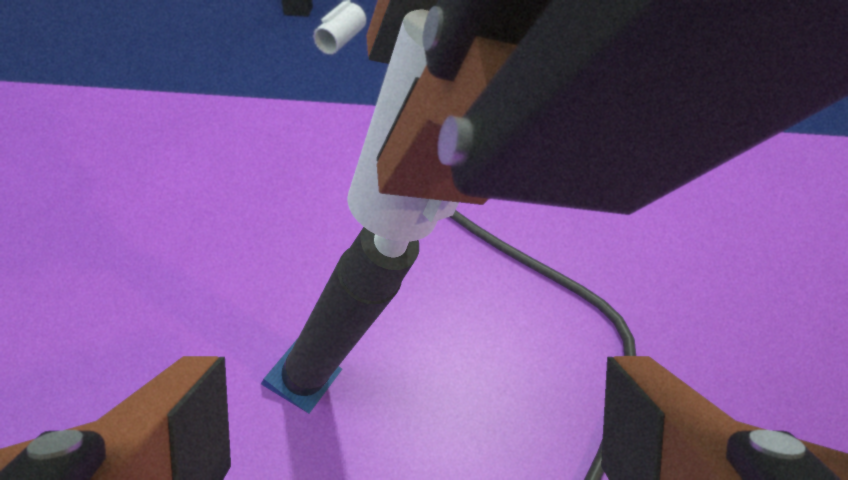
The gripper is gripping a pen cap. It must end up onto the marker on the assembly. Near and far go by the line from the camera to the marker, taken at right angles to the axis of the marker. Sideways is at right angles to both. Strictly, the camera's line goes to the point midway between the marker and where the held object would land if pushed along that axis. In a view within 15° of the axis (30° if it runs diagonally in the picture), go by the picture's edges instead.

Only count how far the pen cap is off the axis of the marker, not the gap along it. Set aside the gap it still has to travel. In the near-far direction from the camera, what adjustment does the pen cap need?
Move it farther from the camera.
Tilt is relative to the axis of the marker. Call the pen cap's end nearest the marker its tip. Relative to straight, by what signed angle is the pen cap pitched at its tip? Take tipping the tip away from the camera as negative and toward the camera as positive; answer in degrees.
+13°
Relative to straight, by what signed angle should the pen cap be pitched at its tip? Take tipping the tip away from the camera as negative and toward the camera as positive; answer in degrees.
-13°
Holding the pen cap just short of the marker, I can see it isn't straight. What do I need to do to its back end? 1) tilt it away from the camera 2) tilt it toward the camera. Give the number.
2
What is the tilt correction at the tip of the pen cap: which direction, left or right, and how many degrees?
Left, 7°
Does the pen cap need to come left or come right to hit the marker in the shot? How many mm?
Right, 3.4 mm
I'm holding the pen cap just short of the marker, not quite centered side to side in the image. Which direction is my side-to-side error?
Leftward.
